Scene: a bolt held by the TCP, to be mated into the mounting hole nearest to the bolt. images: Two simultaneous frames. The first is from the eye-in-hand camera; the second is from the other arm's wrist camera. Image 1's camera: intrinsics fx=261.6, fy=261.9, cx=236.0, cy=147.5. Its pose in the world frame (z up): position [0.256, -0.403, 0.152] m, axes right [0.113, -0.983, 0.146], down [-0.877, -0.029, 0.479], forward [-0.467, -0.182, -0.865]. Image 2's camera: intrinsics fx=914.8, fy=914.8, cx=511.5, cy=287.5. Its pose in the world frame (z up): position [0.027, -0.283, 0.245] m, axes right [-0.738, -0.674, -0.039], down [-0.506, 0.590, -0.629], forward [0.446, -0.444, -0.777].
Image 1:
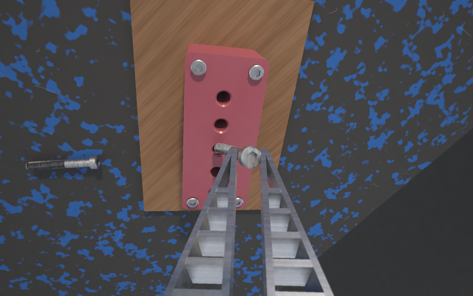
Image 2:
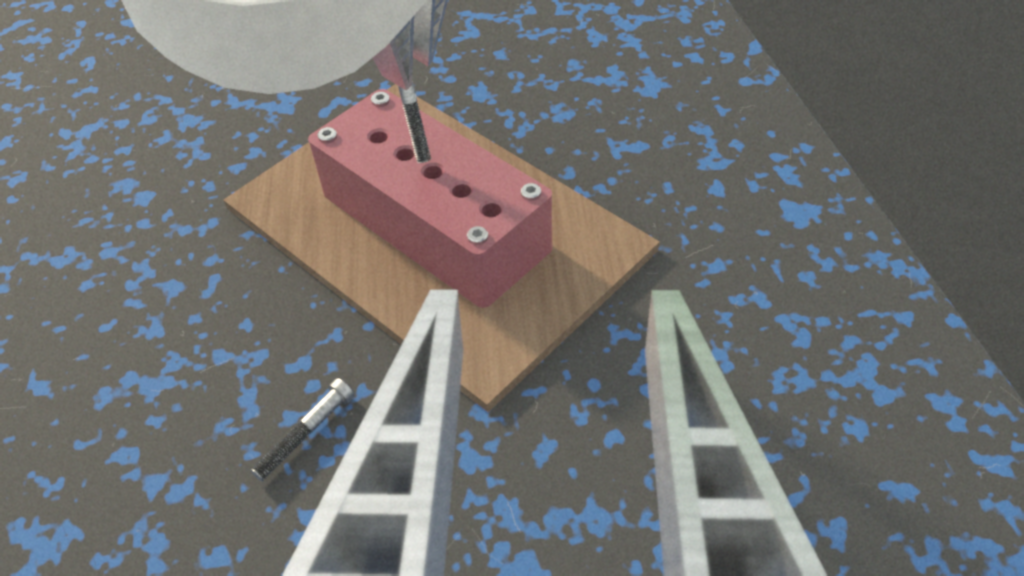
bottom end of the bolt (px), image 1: x=219, y=147
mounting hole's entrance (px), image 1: x=218, y=150
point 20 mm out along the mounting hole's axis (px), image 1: x=223, y=173
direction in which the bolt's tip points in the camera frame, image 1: [-0.37, -0.09, 0.92]
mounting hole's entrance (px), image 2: x=432, y=170
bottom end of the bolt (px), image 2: x=424, y=160
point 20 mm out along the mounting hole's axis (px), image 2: x=425, y=122
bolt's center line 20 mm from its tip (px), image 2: x=409, y=99
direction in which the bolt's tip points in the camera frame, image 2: [0.19, 0.88, 0.43]
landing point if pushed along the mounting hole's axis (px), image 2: x=425, y=167
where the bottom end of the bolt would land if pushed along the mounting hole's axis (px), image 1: x=218, y=145

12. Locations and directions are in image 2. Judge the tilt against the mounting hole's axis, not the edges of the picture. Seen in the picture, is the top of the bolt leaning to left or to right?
left

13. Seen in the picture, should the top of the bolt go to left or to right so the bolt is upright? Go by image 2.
right

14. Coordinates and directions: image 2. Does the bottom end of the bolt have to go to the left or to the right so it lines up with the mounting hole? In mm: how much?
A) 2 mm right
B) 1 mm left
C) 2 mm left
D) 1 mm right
A

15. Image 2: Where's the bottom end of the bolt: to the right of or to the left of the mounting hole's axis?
left

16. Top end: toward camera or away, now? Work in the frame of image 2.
away

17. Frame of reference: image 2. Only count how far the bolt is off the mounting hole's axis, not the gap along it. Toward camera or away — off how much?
2 mm away from the camera.

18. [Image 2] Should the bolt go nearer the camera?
Yes

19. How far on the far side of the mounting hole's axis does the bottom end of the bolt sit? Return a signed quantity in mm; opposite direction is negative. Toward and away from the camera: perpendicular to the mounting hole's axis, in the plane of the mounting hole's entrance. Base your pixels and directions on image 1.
-3
